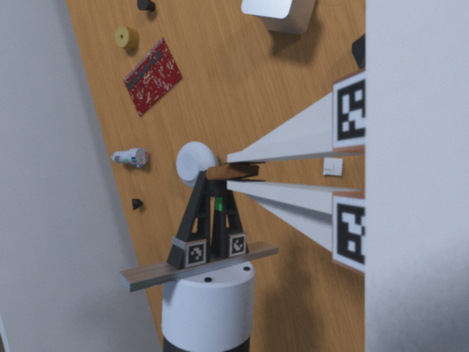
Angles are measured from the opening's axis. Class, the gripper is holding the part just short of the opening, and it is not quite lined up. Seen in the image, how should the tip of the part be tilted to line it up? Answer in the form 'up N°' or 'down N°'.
up 3°

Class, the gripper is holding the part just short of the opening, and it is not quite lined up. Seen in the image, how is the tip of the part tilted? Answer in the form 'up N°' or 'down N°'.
down 3°

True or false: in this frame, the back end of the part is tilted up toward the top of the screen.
True

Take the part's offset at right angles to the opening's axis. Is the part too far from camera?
No

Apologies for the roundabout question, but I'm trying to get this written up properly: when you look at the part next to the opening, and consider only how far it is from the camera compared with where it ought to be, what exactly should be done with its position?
Move it farther from the camera

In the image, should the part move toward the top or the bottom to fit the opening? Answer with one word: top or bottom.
bottom

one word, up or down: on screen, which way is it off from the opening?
up
